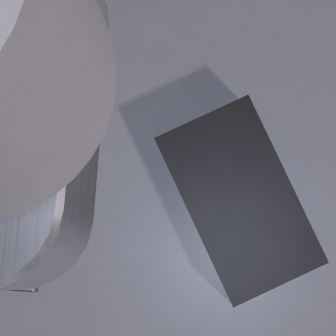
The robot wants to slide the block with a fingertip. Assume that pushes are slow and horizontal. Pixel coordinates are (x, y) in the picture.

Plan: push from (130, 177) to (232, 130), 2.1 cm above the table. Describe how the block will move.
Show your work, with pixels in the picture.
In the picture, it goes mostly right.
The center of mass is at (240, 202).
The push's line passes above the center of mass.
Pushing right, above the center of mass, turns it clockwise.
Answer: It slides, and turns clockwise by about 40° (seen from above).
